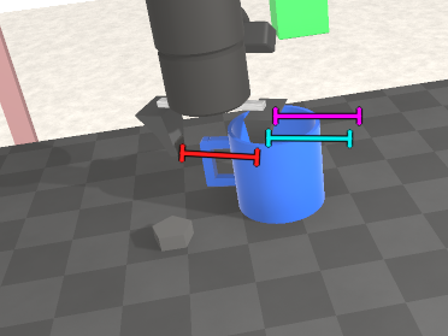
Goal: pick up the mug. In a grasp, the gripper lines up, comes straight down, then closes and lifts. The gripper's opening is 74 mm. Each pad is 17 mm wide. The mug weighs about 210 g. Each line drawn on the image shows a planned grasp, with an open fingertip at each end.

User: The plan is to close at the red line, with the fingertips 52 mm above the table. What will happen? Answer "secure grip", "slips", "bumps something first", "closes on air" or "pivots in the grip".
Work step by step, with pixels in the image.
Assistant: Open fingertips: (182, 153) and (256, 157)
Way in: clear.
The fingers overlap it by 27 mm from their tips.
Width at the pads: 39 mm
Once gripped, the pads press on it head-on.
Weight: about 210 g
Center of mass: (272, 169), 45 mm horizontally from the middle of where it's gripped
The pads can hold that.
Answer: secure grip
